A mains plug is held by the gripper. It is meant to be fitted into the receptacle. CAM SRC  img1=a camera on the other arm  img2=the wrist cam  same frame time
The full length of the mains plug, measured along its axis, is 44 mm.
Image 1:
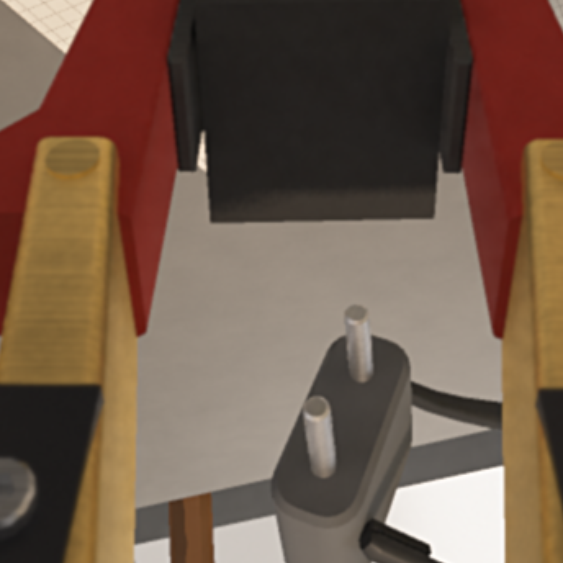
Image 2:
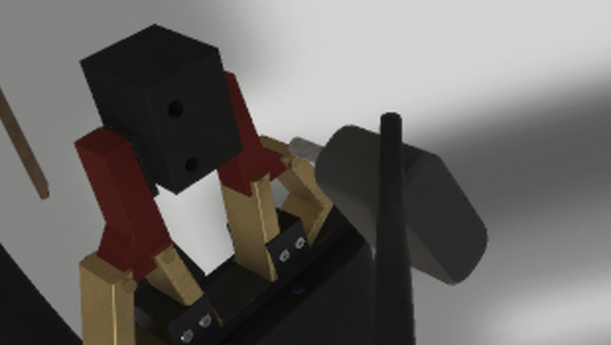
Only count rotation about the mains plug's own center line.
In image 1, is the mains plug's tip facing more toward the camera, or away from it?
toward
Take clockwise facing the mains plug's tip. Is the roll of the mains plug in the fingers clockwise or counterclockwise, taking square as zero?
clockwise
